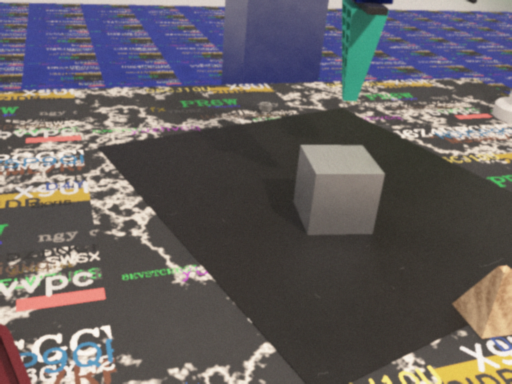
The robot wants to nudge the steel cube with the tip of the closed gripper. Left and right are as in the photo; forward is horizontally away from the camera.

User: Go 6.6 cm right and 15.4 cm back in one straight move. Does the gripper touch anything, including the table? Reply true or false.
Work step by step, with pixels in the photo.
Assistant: Path of the gripper's tip: (349, 99) to (477, 179)
Height above the table: 11.8 cm to 11.8 cm
Nothing is in the way.
Answer: false
